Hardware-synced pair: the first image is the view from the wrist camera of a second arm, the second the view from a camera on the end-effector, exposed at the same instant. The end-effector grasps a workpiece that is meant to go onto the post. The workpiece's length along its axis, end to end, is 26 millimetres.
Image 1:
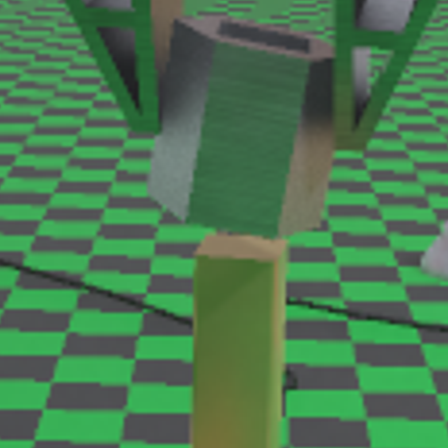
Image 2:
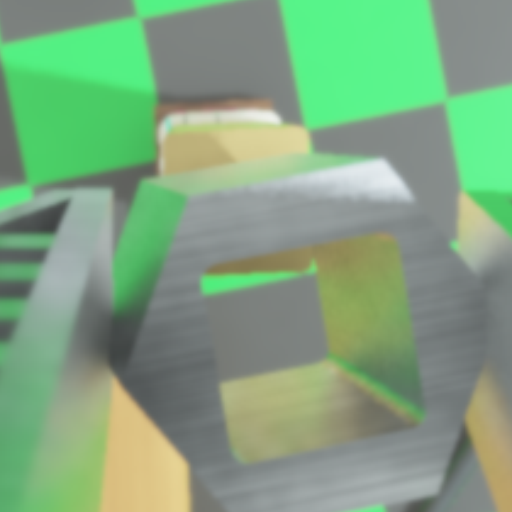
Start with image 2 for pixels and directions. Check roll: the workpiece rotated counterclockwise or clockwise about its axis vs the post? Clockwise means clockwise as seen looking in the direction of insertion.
counterclockwise
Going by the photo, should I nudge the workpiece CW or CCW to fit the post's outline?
Nudge it 7° CW.
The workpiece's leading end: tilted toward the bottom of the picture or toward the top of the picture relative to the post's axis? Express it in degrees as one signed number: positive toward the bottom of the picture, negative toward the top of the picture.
+1
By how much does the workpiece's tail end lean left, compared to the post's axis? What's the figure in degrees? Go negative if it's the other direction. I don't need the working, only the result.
-8
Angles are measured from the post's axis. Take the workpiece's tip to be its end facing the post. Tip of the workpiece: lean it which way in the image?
Right
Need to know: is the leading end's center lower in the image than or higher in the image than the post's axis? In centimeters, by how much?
0.74 cm lower
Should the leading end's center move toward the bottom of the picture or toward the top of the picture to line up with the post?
up
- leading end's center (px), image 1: (233, 212)
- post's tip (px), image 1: (242, 246)
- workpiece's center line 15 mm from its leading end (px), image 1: (251, 111)
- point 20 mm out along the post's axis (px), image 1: (245, 115)
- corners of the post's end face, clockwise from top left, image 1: (207, 233), (288, 239), (277, 261), (193, 254)
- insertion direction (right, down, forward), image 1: [-0.06, 0.92, 0.39]
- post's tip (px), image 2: (237, 202)
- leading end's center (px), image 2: (241, 299)
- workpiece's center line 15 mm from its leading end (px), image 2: (280, 324)
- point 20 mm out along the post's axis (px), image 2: (248, 221)
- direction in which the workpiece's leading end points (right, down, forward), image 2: [-0.14, -0.05, 0.99]
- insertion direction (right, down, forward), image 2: [0.01, -0.06, 1.00]
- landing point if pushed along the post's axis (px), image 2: (238, 287)
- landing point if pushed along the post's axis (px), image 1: (232, 259)
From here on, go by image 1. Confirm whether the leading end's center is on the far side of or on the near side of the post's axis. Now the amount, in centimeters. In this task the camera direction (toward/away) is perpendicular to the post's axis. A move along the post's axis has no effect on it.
0.73 cm to the near side
